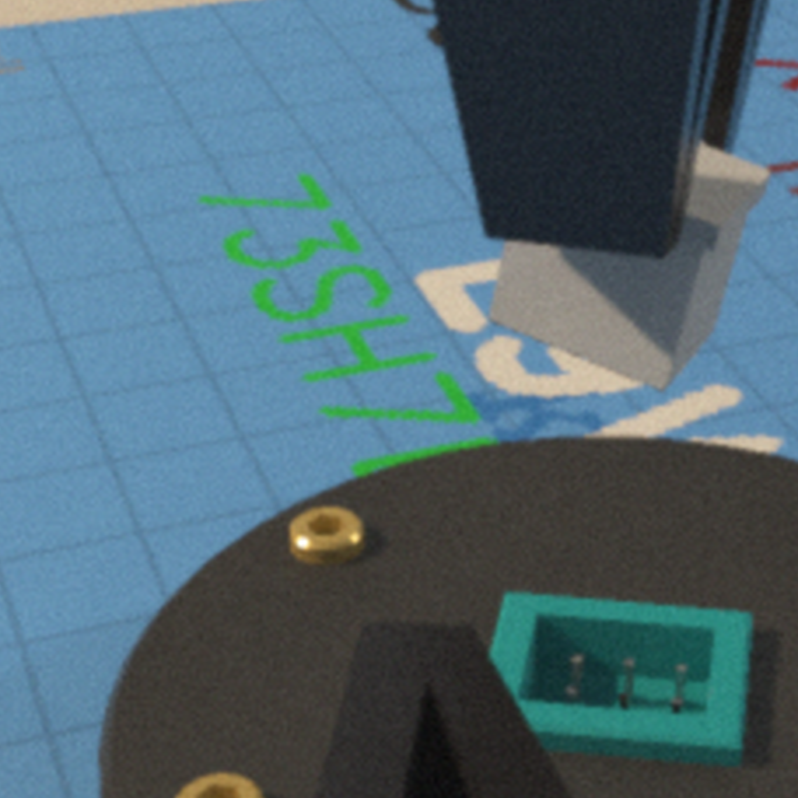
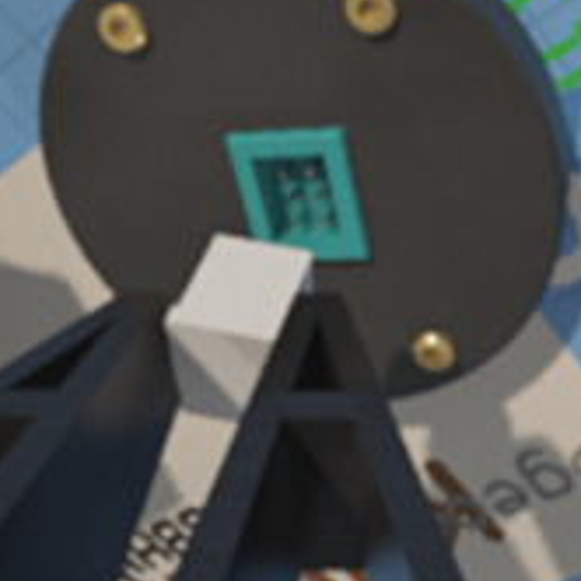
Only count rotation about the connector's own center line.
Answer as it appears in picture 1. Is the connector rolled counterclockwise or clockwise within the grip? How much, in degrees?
clockwise, 6°

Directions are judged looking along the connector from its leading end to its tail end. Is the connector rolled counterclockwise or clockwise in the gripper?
counterclockwise

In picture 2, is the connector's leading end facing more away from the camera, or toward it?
away
